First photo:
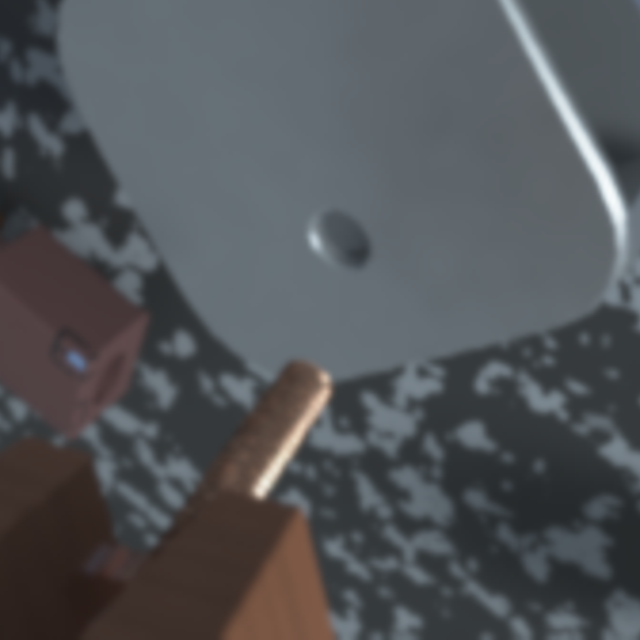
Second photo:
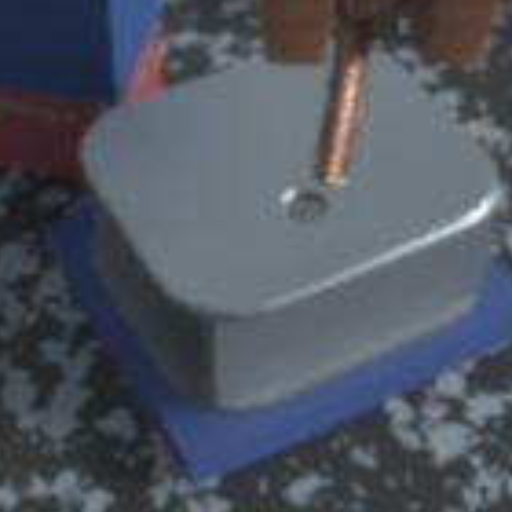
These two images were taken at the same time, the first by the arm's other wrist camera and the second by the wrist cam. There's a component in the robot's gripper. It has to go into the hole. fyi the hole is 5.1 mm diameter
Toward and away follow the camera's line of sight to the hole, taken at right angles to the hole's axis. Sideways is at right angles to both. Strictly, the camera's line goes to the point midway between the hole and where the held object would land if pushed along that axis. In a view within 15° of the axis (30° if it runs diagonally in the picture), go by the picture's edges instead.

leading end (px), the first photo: [308, 379]
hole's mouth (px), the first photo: [340, 240]
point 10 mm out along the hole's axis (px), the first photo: [275, 303]
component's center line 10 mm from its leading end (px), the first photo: [251, 459]
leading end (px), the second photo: [329, 174]
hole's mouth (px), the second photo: [305, 205]
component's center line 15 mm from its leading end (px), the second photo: [349, 68]
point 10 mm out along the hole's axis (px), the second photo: [308, 142]
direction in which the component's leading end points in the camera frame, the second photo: [-0.05, 0.82, 0.57]
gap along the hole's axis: 11 mm
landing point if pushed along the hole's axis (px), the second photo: [325, 241]
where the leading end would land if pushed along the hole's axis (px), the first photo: [372, 308]
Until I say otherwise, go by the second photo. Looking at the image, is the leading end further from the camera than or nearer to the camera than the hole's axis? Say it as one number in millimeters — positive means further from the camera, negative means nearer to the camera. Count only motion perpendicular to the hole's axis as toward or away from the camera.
-6
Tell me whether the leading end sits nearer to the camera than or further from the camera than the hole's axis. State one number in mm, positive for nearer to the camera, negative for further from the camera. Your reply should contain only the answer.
6
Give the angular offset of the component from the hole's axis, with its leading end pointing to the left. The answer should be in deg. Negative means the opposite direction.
6
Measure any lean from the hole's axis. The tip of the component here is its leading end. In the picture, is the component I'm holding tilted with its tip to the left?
Yes
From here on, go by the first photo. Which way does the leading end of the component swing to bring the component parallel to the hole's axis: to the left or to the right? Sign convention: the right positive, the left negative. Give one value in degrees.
4
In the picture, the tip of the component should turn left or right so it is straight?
right
